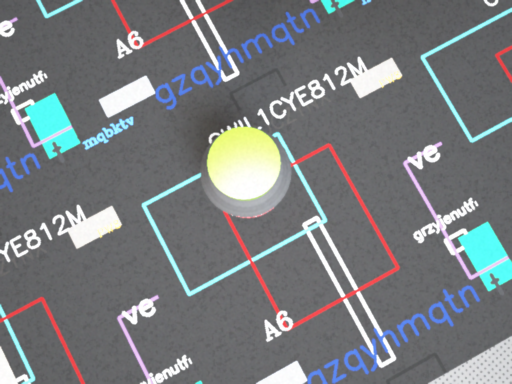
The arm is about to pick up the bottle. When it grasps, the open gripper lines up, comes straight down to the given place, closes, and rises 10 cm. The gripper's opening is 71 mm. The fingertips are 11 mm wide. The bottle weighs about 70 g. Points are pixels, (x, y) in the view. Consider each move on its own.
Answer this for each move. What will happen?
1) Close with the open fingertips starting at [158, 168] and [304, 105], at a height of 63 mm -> It slips out of the fingers as they lift.
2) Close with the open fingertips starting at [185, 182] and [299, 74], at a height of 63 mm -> It slips out as the fingers close.
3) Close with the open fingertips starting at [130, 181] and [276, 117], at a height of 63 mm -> It slips out as the fingers close.
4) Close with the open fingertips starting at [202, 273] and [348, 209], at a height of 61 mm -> The fingers miss it, and close on air.
